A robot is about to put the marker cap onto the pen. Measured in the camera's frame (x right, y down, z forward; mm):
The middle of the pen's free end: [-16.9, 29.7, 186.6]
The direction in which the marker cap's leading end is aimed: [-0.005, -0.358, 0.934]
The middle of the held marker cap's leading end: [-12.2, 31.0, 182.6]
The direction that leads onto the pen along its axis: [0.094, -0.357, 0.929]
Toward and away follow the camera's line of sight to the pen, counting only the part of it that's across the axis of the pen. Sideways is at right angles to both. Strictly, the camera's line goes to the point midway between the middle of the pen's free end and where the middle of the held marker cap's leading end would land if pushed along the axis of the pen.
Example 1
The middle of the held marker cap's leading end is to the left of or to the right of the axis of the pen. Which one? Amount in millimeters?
right, 5 mm
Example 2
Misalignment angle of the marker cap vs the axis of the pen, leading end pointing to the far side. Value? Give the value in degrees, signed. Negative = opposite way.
2
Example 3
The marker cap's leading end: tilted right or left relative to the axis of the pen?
left
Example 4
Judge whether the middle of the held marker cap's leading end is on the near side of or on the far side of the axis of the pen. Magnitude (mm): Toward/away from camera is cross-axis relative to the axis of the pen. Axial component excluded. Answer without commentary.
near side, 2 mm
